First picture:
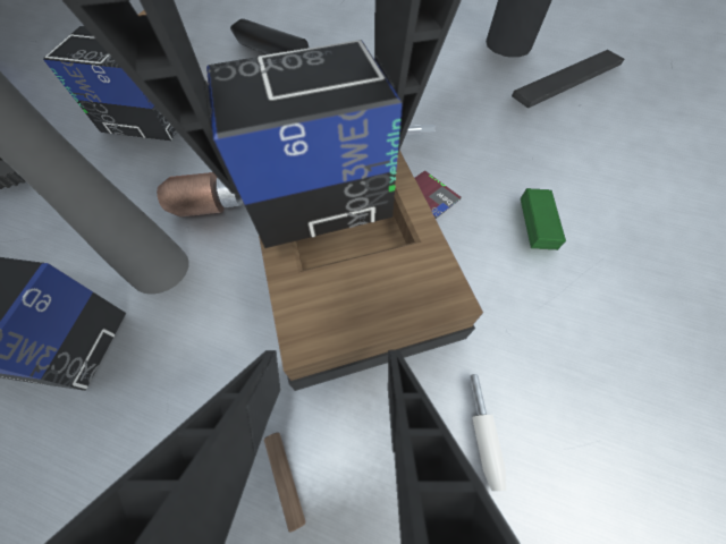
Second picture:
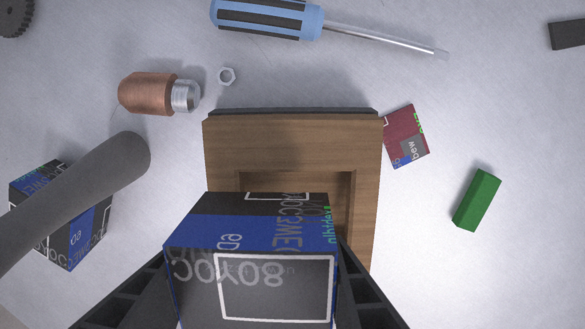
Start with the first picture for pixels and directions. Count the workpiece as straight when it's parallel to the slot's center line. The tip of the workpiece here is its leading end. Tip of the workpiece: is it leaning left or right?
Right.
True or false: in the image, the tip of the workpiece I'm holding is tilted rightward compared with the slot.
True
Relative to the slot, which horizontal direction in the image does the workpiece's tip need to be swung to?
Left
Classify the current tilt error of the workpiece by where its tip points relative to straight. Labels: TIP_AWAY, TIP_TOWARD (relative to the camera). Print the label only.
TIP_TOWARD
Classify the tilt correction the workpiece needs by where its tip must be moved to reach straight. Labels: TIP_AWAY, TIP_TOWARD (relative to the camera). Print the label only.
TIP_AWAY
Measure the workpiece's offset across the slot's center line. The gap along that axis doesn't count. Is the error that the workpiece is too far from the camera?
No
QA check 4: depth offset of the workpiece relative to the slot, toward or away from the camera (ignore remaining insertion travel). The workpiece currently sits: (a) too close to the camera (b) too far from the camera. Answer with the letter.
a
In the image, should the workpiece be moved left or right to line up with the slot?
Right
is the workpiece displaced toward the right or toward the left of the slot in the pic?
toward the left
